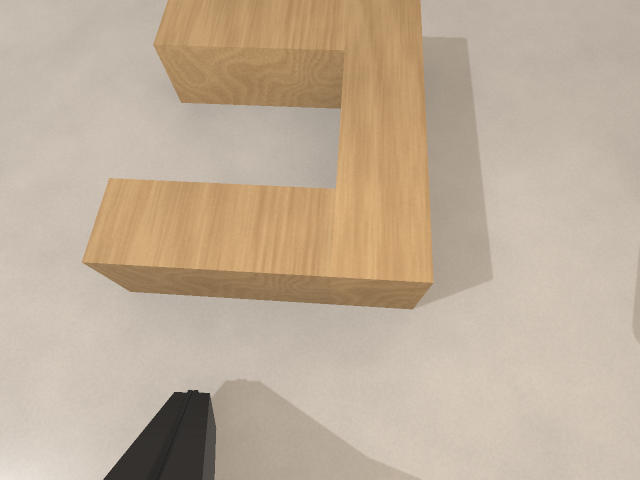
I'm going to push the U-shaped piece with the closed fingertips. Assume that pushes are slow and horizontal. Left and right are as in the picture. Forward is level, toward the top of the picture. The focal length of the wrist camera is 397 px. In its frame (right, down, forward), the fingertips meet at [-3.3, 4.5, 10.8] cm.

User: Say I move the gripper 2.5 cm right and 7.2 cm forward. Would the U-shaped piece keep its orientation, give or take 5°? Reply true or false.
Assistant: true

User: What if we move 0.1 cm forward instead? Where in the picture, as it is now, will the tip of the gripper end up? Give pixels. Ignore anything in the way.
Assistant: [196, 402]
